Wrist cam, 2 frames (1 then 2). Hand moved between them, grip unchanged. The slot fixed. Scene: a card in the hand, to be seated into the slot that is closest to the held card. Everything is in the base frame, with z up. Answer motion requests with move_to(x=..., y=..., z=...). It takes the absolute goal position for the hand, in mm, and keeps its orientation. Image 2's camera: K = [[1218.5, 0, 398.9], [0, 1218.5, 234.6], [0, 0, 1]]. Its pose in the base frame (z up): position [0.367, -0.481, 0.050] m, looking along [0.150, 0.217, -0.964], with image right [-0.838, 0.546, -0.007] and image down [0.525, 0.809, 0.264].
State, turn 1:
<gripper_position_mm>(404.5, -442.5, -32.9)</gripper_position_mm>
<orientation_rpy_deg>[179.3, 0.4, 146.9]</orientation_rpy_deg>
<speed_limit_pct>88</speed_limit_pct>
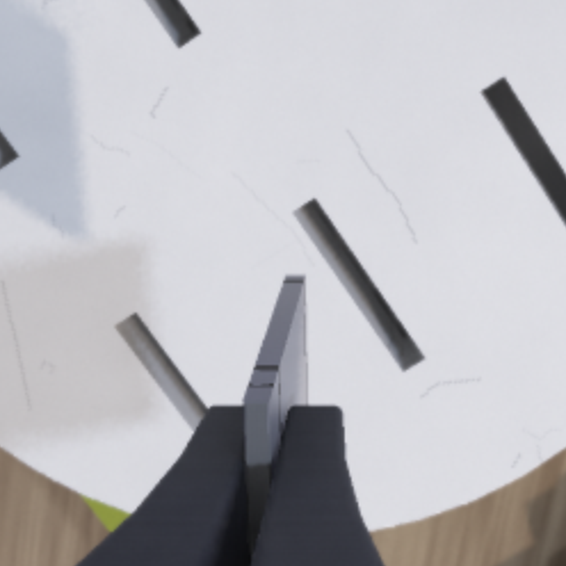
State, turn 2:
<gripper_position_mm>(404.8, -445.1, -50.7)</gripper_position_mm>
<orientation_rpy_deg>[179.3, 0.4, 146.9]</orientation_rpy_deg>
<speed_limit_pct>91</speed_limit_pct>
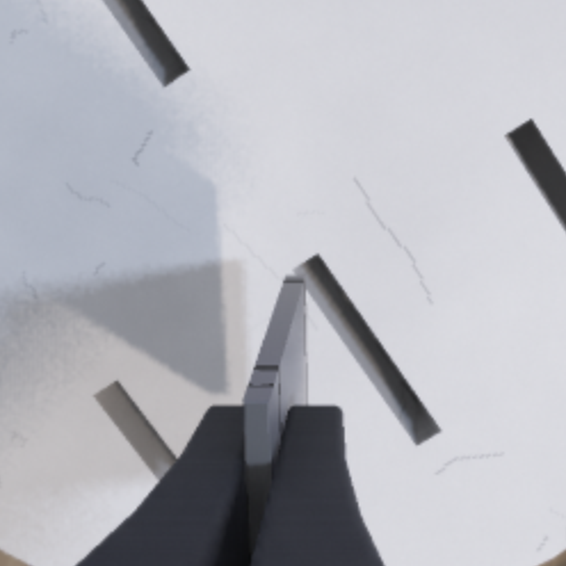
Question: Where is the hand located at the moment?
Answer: (404.8, -445.1, -50.7)
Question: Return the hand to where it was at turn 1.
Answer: move_to(x=404.5, y=-442.5, z=-32.9)
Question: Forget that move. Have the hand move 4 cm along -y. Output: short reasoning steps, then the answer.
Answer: Now at (404.8, -445.1, -50.7)
Move by (0.0, -40.0, 0.0)
x: 404.8 + 0.0 = 404.8
y: -445.1 - 40.0 = -485.1
z: -50.7 + 0.0 = -50.7
Answer: move_to(x=404.8, y=-485.1, z=-50.7)
